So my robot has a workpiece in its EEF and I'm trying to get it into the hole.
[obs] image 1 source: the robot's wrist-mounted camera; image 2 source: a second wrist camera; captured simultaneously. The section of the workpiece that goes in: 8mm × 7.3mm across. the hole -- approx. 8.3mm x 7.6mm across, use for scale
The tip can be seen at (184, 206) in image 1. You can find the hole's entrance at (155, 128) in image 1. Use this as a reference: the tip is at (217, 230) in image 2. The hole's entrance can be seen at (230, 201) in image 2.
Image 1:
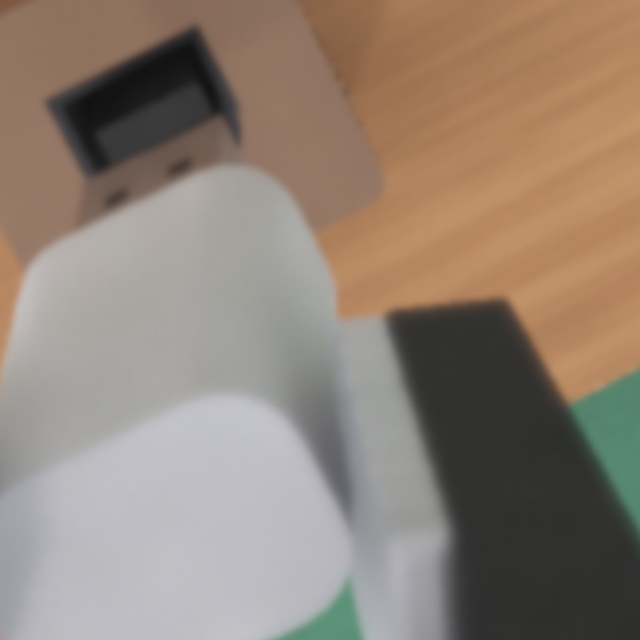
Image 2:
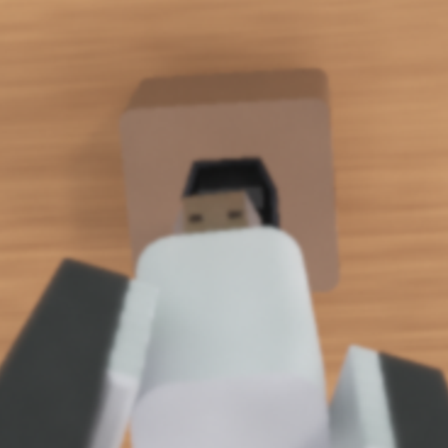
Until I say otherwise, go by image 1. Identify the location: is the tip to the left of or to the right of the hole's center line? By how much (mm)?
right, 0.6 mm
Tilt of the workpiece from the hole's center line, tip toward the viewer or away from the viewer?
away
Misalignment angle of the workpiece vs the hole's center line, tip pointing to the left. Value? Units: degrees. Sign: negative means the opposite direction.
-6
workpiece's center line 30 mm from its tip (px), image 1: (165, 461)
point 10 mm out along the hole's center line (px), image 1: (170, 193)
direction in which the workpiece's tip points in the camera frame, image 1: [-0.02, -0.17, 0.99]
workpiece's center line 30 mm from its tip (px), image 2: (227, 385)
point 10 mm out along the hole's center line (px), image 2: (223, 233)
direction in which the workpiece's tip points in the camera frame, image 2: [-0.03, -0.31, 0.95]
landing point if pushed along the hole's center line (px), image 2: (225, 195)
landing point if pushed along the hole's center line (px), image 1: (167, 134)
